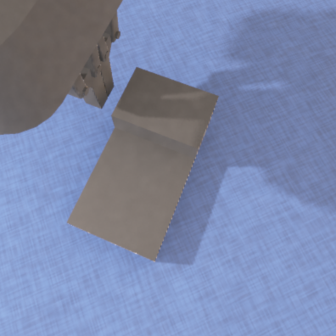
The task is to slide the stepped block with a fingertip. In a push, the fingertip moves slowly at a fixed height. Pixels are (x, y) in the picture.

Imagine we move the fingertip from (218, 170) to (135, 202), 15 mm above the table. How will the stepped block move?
It slides, and turns clockwise by about 30° (seen from above).
